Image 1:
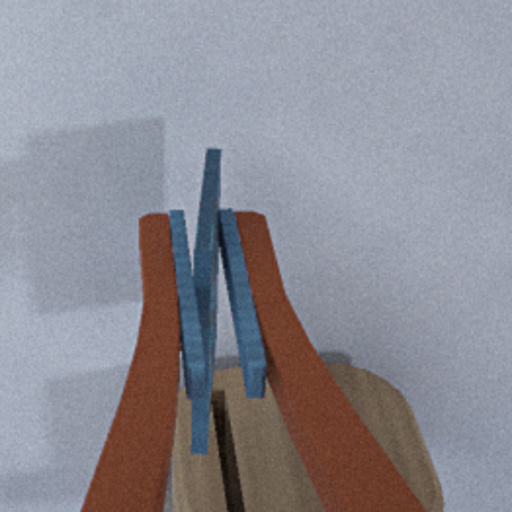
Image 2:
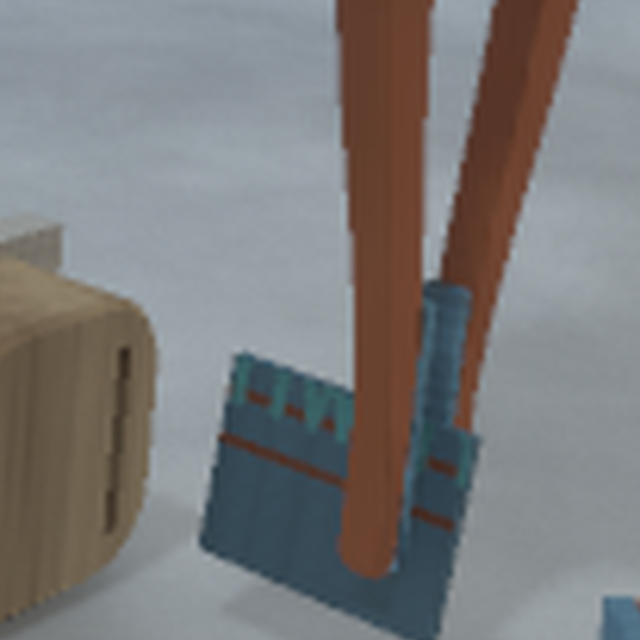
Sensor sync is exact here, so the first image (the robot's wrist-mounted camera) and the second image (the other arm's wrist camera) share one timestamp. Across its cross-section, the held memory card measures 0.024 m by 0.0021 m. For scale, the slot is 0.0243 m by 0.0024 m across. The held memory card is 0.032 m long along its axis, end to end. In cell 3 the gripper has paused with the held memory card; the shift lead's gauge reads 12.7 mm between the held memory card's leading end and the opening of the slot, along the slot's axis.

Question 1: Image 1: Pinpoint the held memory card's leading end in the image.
[204, 390]
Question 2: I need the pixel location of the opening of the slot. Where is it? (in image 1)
[226, 447]
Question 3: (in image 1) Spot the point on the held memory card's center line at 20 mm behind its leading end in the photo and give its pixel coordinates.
[207, 272]
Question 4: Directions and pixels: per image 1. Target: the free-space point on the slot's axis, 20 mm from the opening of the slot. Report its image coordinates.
[224, 336]
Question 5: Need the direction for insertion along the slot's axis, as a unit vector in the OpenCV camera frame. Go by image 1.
[0.06, 0.92, 0.38]
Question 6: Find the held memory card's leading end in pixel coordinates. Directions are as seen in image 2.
[220, 450]
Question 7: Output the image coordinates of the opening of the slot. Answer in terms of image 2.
[117, 441]
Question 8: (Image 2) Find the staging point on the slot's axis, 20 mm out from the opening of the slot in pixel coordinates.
[253, 496]
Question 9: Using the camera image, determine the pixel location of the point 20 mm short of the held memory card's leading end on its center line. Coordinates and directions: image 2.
[362, 506]
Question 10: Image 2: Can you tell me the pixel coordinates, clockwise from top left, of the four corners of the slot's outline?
[119, 349], [131, 344], [116, 530], [103, 536]
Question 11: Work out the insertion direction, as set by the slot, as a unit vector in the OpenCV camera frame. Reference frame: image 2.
[-0.73, -0.25, 0.63]
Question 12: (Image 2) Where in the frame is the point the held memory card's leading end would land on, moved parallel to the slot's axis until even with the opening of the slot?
[135, 417]
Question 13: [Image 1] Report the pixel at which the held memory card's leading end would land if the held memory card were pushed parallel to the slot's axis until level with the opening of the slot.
[206, 460]
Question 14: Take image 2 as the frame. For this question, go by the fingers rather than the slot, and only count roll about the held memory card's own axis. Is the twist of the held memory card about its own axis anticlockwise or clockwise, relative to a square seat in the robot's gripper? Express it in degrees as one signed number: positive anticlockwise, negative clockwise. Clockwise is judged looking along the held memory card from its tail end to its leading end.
-9
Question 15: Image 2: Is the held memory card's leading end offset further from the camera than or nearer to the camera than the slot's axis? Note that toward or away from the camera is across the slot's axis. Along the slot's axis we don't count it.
Further
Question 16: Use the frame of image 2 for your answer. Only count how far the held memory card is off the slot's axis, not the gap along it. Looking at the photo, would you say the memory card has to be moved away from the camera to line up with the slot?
No
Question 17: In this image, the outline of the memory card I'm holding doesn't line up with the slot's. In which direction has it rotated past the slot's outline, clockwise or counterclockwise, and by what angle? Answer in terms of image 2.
Clockwise, 9°.
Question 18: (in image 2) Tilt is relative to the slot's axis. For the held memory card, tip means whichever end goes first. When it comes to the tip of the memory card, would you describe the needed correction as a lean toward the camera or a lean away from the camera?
Toward
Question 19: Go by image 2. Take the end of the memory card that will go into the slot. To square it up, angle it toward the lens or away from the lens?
Toward the lens
